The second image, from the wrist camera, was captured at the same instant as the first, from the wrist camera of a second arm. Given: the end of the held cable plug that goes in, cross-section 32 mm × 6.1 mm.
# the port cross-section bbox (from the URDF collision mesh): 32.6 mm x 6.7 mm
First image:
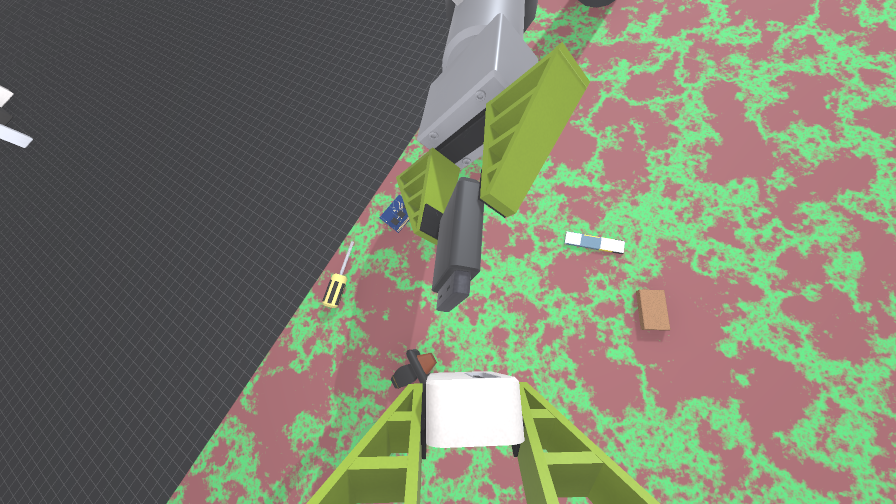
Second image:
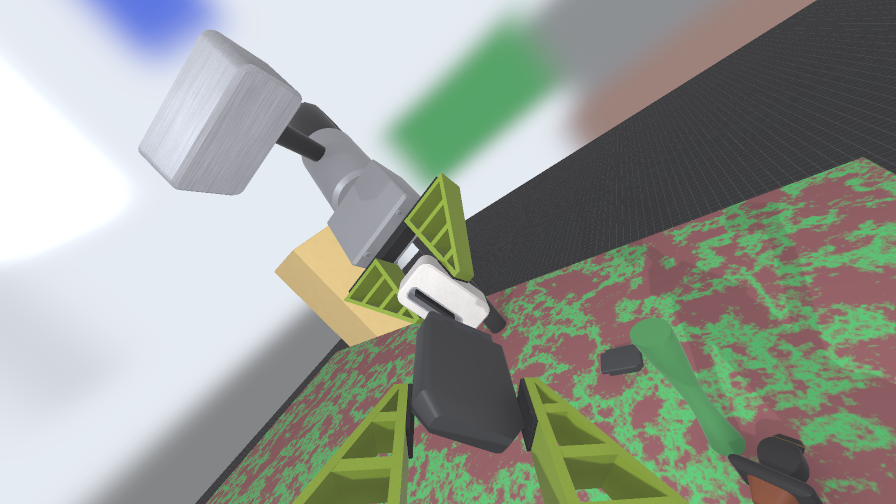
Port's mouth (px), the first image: (480, 374)
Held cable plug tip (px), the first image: (450, 303)
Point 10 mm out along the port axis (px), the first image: (478, 344)
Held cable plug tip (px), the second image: (459, 327)
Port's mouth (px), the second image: (435, 308)
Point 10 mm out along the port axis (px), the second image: (435, 317)
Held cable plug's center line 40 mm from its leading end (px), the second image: (467, 406)
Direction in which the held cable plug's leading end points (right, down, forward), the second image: [-0.03, -0.42, 0.91]
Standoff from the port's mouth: 25 mm
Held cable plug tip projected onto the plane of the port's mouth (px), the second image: (454, 302)
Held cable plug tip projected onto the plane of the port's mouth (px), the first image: (452, 374)
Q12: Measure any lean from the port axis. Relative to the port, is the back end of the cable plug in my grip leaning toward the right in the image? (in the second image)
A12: No
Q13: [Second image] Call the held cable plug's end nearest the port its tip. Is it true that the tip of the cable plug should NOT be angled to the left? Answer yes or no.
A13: no
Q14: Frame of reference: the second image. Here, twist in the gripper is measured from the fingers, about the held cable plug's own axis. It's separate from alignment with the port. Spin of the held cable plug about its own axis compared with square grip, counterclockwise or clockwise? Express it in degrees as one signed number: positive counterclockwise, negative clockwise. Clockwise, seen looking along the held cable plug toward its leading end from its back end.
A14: -27.9
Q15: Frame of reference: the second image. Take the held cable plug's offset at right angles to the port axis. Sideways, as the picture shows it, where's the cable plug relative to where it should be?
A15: Too far right
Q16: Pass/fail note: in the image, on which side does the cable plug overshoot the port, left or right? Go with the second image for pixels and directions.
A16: Right
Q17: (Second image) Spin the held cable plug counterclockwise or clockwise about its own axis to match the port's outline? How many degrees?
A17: Clockwise, 10.4 degrees
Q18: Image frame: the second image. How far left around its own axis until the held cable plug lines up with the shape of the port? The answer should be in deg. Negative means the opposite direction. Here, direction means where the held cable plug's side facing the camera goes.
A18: -10.4
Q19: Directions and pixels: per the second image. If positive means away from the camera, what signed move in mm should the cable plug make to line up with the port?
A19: +2 mm
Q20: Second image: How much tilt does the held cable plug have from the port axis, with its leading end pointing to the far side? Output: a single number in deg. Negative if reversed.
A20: -7.9
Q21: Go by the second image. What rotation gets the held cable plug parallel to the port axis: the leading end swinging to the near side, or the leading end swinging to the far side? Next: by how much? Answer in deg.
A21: Far side, 7.9 degrees
